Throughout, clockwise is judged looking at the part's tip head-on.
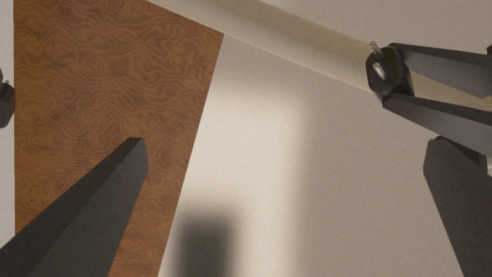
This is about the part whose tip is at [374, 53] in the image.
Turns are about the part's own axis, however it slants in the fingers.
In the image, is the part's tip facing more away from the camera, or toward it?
toward

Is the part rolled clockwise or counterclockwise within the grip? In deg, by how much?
counterclockwise, 7 deg
